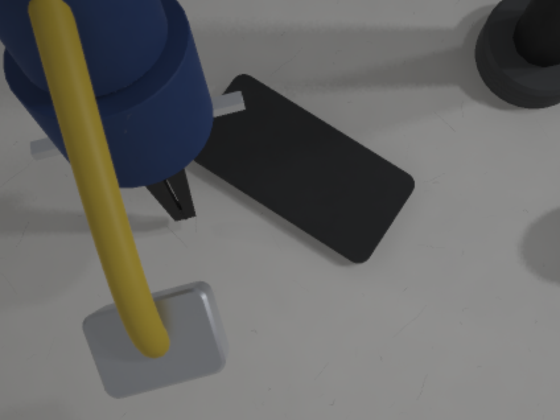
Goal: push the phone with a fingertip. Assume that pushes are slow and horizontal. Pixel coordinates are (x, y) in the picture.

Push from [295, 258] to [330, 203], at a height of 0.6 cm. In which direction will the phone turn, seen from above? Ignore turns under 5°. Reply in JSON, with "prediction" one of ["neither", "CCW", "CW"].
{"prediction": "CCW"}
